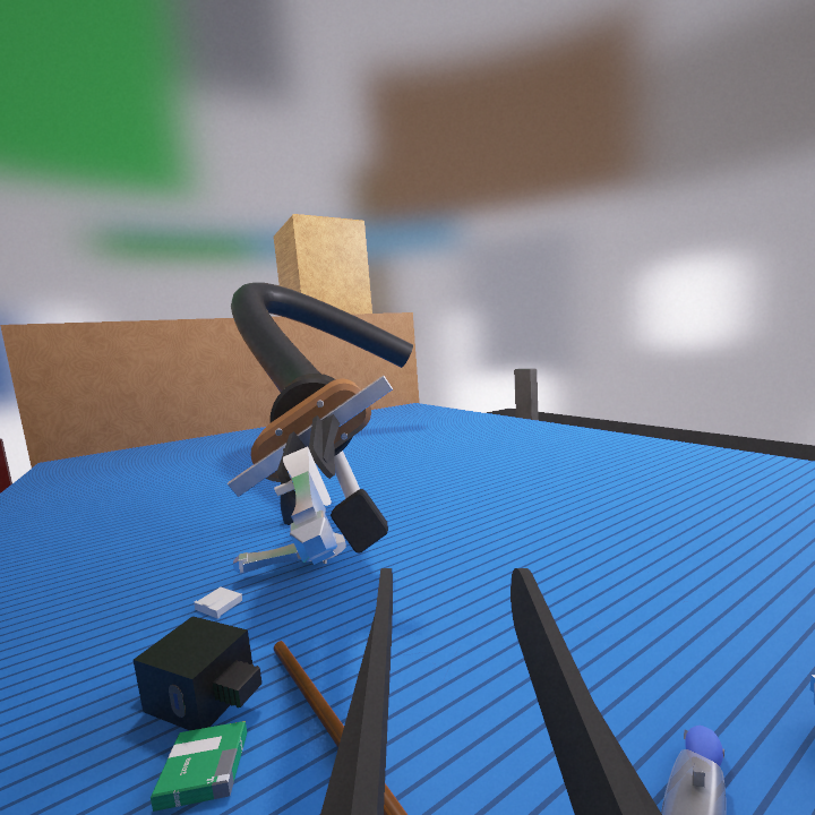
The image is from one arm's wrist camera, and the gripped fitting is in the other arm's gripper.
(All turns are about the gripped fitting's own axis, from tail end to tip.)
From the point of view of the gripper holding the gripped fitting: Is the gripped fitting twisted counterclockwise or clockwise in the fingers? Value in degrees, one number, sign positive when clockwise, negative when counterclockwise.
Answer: -13
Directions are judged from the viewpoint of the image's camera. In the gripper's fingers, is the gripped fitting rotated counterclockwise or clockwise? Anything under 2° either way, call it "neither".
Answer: Clockwise
